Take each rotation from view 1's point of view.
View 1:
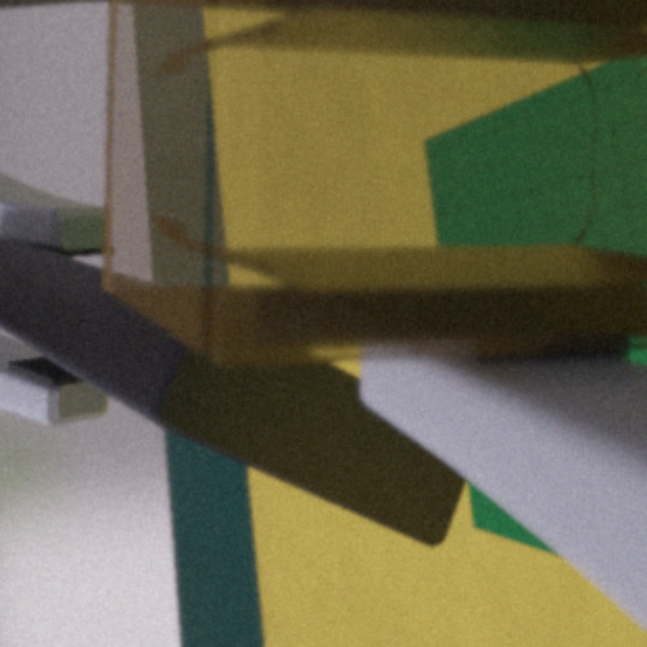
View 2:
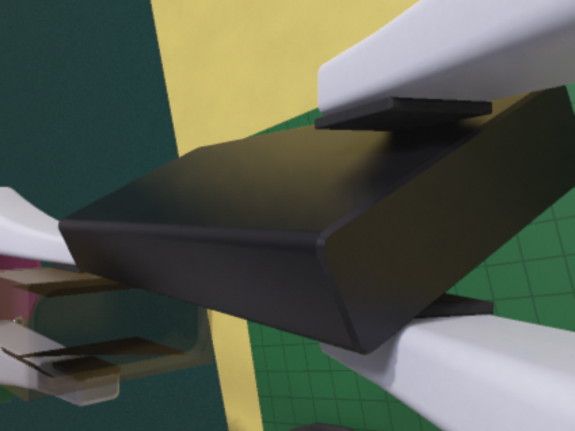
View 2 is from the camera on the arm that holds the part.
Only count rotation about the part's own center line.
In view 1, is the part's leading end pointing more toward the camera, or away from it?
Toward
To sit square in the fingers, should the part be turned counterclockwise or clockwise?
Counterclockwise
